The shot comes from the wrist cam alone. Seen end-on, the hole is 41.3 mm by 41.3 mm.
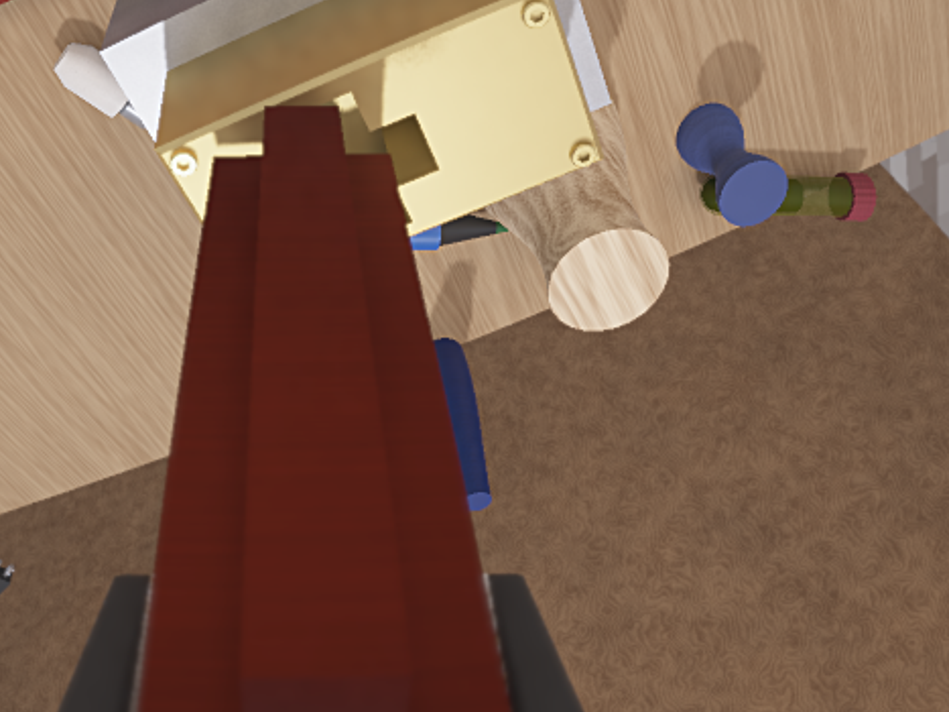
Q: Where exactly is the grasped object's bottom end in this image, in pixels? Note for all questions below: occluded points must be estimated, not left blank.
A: (302, 187)
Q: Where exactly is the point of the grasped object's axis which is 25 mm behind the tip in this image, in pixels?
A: (304, 242)
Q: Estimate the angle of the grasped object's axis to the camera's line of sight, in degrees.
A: 27°
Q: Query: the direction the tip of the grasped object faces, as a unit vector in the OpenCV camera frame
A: [-0.02, -0.49, 0.87]
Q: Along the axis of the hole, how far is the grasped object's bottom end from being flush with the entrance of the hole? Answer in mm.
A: 15.8 mm
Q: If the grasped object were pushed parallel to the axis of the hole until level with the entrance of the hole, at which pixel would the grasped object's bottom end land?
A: (298, 152)
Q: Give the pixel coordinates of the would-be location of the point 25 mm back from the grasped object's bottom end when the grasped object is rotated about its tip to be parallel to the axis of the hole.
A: (308, 251)
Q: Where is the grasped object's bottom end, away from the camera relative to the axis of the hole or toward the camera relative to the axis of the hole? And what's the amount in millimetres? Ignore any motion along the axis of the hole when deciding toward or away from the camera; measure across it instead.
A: toward, 8.3 mm
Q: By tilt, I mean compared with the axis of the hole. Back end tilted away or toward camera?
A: toward
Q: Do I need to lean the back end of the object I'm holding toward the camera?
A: No.
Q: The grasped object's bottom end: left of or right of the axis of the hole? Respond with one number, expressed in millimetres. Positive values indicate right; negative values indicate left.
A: -11.8
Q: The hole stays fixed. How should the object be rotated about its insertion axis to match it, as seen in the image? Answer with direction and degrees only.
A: counterclockwise 25 degrees
